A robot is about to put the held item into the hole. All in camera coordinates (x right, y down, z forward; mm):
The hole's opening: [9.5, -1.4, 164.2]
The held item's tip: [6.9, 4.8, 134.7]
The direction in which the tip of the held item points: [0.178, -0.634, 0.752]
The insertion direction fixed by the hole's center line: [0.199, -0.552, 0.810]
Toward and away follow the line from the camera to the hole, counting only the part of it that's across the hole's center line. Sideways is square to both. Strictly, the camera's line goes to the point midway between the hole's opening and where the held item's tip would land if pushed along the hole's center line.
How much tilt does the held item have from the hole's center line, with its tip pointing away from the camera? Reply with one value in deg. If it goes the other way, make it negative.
-5
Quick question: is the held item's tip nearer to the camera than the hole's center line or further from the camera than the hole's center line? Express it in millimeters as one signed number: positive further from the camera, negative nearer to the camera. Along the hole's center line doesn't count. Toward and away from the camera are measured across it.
-12
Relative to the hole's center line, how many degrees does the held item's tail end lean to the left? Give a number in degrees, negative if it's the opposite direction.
-2
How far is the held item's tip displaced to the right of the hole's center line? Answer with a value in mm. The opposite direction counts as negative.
1
